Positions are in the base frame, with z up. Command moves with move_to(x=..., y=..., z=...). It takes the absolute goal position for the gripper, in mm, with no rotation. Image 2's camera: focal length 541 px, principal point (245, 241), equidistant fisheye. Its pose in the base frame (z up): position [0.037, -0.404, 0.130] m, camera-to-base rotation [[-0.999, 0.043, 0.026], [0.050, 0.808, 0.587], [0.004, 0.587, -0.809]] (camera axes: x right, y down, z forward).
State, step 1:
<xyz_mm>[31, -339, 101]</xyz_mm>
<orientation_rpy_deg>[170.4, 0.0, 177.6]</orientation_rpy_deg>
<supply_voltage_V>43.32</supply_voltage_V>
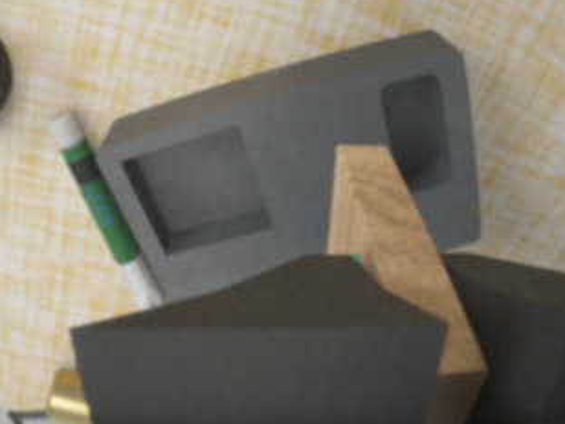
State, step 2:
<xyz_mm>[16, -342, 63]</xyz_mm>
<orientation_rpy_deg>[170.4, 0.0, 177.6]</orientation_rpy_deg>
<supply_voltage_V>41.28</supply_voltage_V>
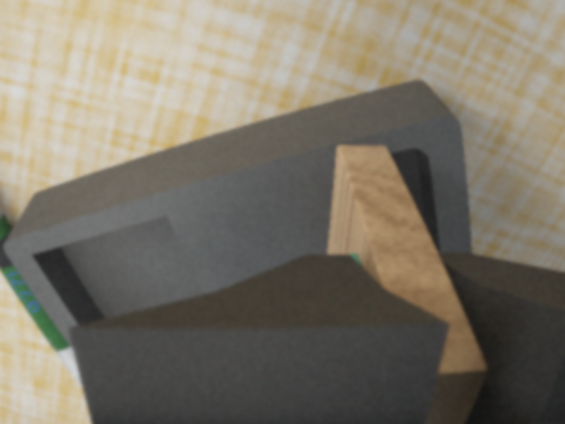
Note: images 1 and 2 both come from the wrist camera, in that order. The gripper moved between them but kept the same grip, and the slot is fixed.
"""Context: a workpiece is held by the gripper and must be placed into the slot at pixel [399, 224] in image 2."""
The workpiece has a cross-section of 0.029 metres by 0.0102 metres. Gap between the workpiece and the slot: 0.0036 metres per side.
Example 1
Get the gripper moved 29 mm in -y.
move_to(x=16, y=-371, z=63)
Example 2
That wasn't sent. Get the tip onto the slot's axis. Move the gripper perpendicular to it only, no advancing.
move_to(x=6, y=-337, z=63)
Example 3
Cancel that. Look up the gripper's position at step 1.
[31, -339, 101]
